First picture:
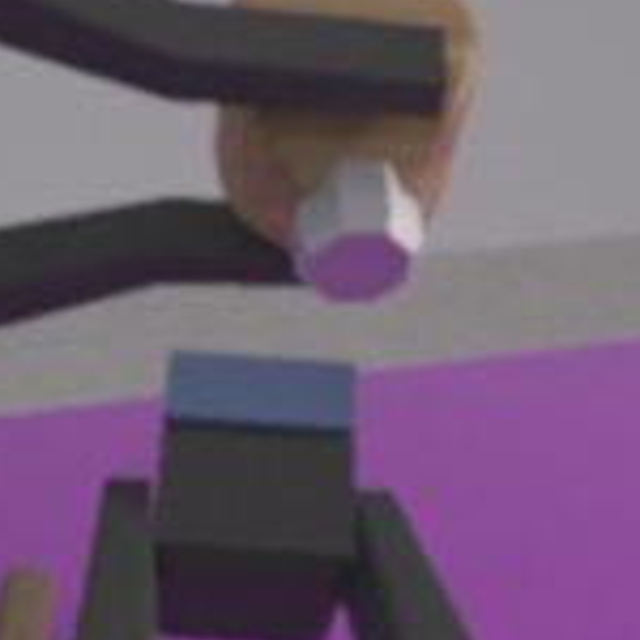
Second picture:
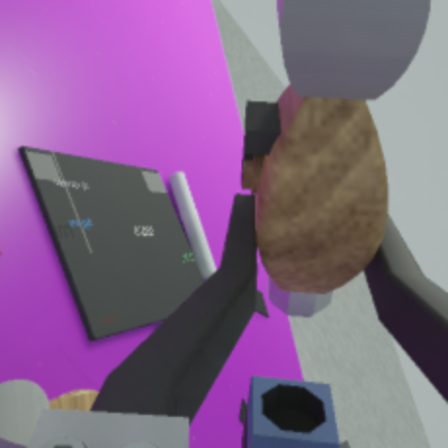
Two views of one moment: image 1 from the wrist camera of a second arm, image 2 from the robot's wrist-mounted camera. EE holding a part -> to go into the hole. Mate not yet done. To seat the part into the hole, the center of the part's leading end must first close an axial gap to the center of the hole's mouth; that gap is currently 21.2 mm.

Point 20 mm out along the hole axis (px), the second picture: [307, 335]
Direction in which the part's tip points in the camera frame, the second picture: [-0.03, 0.84, 0.54]
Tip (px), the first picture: [358, 269]
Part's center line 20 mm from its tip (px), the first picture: [344, 145]
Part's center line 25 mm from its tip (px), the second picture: [312, 202]
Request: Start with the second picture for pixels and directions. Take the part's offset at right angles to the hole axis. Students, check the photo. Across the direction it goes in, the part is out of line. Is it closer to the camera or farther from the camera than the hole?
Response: Farther
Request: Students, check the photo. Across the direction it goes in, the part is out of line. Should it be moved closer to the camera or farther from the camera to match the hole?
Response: Closer
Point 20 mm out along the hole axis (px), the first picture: [261, 262]
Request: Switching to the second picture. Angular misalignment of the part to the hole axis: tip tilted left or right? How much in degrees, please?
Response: 0.9 degrees right
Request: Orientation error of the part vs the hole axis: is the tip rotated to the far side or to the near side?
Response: Far side
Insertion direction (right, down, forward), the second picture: [-0.07, 0.88, 0.46]
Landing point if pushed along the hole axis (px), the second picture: [284, 372]
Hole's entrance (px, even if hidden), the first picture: [253, 407]
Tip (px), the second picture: [297, 299]
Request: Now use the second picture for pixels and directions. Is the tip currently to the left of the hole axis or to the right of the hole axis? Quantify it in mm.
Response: 3.4 mm left
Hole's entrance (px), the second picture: [293, 407]
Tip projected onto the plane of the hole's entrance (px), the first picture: [357, 423]
